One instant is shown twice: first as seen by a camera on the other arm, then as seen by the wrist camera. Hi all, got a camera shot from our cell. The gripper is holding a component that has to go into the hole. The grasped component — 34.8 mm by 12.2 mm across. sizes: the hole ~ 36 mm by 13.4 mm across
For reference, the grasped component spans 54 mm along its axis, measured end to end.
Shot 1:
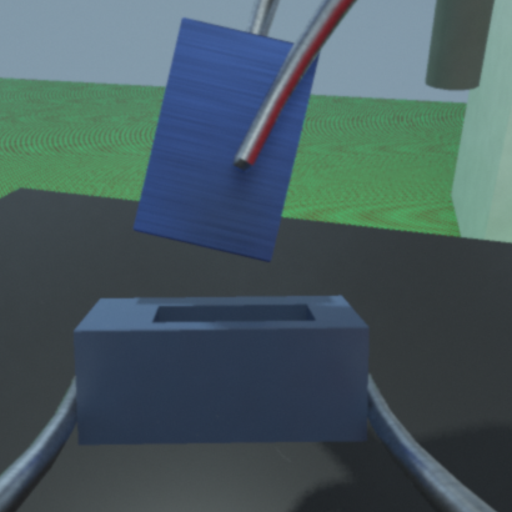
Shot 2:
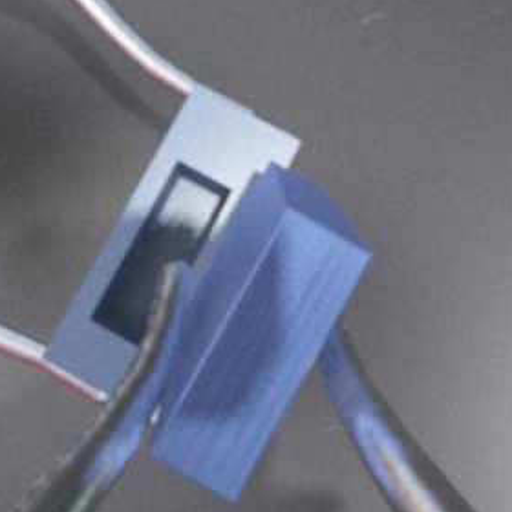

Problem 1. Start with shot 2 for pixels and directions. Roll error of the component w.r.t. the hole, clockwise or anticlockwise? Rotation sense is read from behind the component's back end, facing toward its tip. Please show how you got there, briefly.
Across its tip, its midline runs from (226, 240) to (278, 270)
Matched to the hole, that would run from (226, 241) to (279, 269)
So it's rolled about 2° clockwise
So: Clockwise
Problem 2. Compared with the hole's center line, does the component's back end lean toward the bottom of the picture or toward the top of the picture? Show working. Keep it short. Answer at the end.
Tip at (252, 255)
50 mm back along its center line: (260, 345)
If it were straight, that would be at (270, 241)
The difference has a component of 104.0 px toward the bottom of the picture
At about 8.11 px/mm, that's 104.0 / 8.11 = 12.8 mm
Its back end leans asin(12.8 / 50) = 15° that way, so its tip points toward the top of the picture
So: Down
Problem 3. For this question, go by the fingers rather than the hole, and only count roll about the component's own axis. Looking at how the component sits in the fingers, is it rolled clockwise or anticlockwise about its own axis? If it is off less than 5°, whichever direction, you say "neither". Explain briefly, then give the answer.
Across its tip, its midline runs from (226, 240) to (278, 270)
Square in the fingers, that would run from (222, 255) to (282, 255)
So it's rolled about 29° clockwise
So: Clockwise
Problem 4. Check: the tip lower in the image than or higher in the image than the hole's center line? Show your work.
Tip at (252, 255), hole at (163, 252)
Gap along the axis ≈ 13.3 mm
Pushed straight in, it lands at (249, 257)
Its miss has a component of 4.9 px toward the bottom of the picture
Scale that way ≈ 5.06 px/mm
Offset = 4.9 / 5.06 = 1.0 mm
So: Lower
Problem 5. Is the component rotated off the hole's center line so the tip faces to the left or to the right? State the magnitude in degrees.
Right, 1°
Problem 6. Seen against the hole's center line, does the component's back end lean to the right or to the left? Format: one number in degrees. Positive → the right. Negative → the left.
-1
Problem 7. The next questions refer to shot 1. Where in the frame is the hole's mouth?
(233, 312)
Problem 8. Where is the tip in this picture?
(202, 245)
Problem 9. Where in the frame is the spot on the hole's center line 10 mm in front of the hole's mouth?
(233, 270)
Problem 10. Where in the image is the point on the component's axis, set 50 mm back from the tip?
(247, 54)
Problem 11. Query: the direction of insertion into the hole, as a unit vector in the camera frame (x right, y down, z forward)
[0.01, 0.99, 0.12]
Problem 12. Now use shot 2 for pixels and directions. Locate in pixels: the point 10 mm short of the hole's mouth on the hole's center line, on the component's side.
(160, 250)
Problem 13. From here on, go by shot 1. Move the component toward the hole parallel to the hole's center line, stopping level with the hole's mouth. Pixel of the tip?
(203, 295)
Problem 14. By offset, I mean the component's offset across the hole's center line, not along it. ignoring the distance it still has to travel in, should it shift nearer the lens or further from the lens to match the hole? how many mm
nearer the lens, 16.2 mm
